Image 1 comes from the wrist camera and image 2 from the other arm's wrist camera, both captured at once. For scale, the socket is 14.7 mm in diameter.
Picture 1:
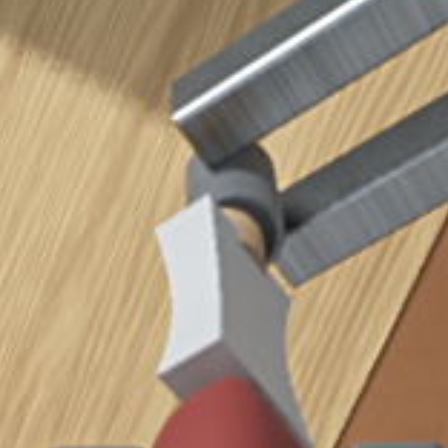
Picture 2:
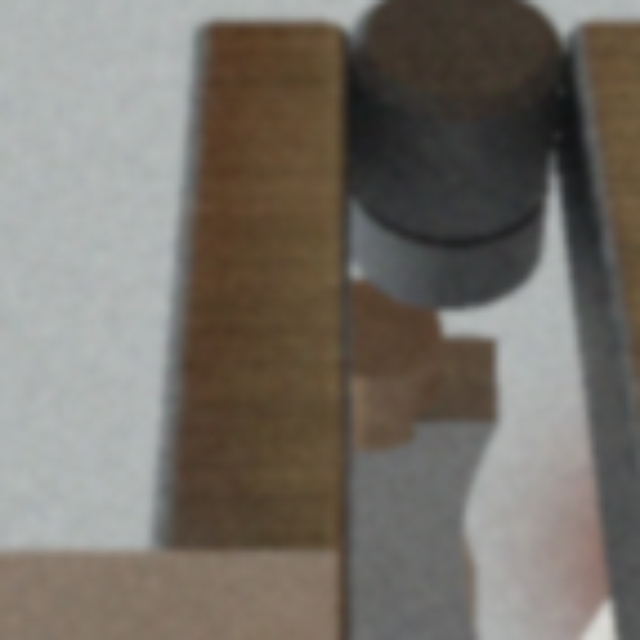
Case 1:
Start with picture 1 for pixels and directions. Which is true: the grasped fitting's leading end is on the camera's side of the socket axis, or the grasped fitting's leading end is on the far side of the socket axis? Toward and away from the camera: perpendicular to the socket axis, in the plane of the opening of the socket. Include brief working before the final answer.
Picture 1: tip at (222, 242), socket at (236, 238)
Picture 2: tip at (372, 326), socket at (445, 240)
Let g be the gap along the axis, d the offset away from picture 1's camera, and s the offset to the right in picture 1
s ≈ -2.3 mm
In picture 1 it looks 0.3 mm out along the axis: 0.5 g + 0.87 d + 0.01 s = 0.3
In picture 2 it looks 8.4 mm out along the axis: 0.69 g - 0.39 d + 0.62 s = 8.4
Solving: g = 10.9 mm, d = -5.9 mm
=> Camera's side

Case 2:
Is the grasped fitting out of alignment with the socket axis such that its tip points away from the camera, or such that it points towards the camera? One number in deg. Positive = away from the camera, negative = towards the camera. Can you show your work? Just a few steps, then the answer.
If it were straight, the grasped fitting would be seen about 30° from end-on
It's seen about 30° from end-on
Its back end leans 30 - 30 = 0°
=> 0

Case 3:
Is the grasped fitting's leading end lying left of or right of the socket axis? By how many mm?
Left, 2.3 mm
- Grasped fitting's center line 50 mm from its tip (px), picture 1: (238, 428)
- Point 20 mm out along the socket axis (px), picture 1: (242, 300)
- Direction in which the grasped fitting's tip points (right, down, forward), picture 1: [-0.03, -0.68, 0.74]
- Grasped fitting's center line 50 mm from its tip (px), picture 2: (367, 622)
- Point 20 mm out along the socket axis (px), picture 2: (437, 382)
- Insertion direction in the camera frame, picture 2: [0.01, -0.74, -0.67]
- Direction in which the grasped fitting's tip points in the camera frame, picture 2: [0.01, -0.74, -0.67]
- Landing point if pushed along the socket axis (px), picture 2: (374, 245)
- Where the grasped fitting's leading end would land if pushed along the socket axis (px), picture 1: (220, 210)
